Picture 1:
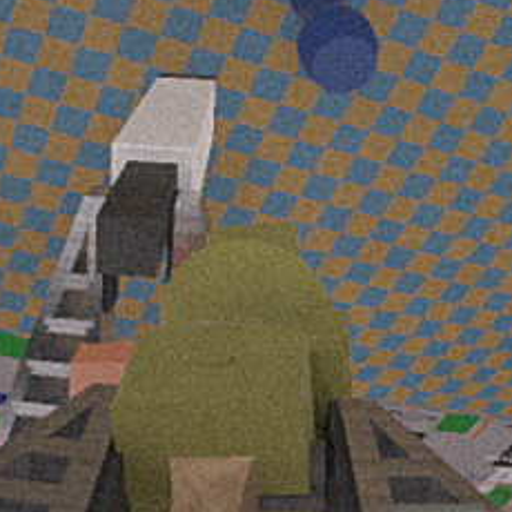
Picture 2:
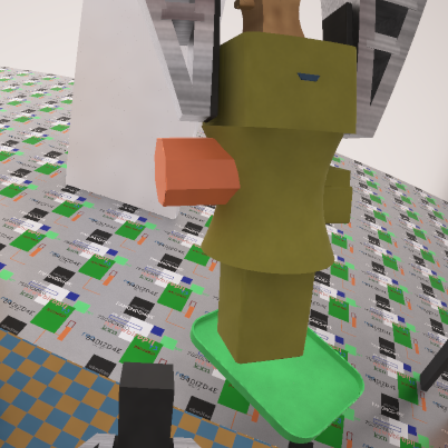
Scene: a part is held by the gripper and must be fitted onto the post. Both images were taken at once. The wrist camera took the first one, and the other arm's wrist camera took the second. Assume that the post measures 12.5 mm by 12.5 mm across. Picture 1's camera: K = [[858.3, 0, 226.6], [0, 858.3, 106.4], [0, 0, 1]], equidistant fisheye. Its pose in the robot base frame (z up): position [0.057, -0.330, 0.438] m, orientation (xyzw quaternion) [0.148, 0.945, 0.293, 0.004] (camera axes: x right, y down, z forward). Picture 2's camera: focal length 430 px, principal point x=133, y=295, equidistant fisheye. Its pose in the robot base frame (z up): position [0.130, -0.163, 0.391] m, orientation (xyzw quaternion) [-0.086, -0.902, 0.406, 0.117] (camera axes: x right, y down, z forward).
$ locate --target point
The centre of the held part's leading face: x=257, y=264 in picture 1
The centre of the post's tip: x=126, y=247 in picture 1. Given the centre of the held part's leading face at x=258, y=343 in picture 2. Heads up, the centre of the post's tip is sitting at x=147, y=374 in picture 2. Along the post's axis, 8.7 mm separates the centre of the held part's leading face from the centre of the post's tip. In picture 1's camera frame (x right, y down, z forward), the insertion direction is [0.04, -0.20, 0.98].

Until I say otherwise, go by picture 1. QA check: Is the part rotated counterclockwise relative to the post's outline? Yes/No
Yes
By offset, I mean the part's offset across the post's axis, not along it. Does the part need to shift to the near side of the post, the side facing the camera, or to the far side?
far
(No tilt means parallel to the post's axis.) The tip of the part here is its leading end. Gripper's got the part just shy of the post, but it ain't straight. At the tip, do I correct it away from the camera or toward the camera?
Away
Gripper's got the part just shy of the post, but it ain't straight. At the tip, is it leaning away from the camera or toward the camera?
Toward
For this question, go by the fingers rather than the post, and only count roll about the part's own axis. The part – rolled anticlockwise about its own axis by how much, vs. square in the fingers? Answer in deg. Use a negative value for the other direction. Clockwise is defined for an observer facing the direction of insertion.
9
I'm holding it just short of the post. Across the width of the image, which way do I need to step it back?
To the left.
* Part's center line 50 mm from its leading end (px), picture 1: x=231, y=427
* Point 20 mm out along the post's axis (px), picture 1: x=109, y=287
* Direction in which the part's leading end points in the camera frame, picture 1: [0.10, -0.28, 0.95]
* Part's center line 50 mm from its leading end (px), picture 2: x=271, y=123
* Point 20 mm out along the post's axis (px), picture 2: x=151, y=294
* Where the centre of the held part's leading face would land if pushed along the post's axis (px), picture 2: x=253, y=375
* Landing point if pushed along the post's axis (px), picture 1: x=258, y=247
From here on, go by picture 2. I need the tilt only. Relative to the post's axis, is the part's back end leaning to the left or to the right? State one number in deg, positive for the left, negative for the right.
3
